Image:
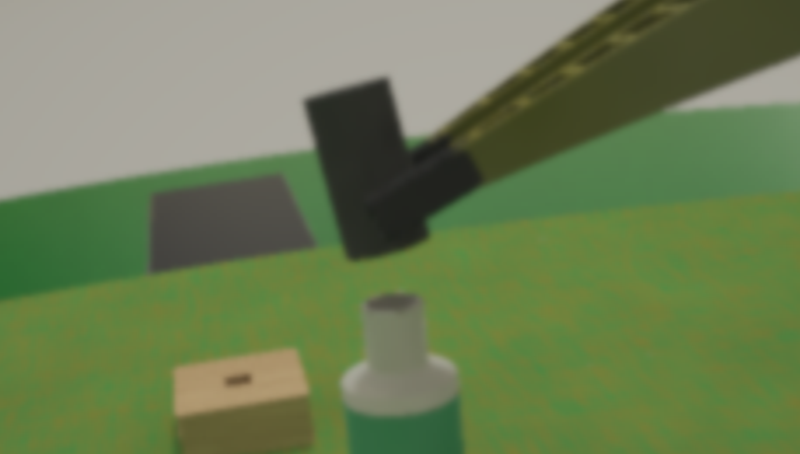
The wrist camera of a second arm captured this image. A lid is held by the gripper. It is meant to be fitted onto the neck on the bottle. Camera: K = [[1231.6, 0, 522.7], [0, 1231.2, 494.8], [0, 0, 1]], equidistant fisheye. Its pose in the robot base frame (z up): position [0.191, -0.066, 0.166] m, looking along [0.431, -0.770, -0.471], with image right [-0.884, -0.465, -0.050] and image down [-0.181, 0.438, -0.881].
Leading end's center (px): (388, 247)
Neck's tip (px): (392, 302)
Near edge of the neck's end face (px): (393, 312)
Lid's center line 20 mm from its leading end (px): (361, 147)
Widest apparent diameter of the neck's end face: 63 px
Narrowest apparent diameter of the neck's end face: 20 px
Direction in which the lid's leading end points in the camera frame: [0.23, 0.89, 0.39]
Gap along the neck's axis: 12.2 mm
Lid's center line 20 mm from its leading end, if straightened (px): (379, 145)
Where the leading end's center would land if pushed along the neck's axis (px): (394, 307)
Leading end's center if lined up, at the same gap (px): (386, 242)
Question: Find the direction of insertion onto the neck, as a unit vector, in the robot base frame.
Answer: [0.00, 0.00, -1.00]
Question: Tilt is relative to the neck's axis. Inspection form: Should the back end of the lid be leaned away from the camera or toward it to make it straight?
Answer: The back end should be leaned 6° toward the camera.
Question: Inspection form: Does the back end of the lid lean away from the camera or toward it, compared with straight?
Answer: The back end leans 6° away from the camera.
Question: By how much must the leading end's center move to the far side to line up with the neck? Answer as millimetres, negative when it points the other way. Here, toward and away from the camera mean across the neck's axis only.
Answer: 3.4
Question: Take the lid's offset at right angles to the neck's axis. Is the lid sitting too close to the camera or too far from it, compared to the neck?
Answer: Too close
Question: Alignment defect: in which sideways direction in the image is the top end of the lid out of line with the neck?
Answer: Left
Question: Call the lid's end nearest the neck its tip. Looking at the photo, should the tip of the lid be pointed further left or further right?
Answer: It should be pointed further left.
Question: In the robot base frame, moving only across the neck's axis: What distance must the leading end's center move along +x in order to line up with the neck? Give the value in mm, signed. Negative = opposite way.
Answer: 2.2
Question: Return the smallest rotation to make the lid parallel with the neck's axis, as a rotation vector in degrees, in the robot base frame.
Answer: [1, -11, 0]
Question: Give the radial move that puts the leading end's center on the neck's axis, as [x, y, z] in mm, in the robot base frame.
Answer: [2.2, -2.6, 0.0]
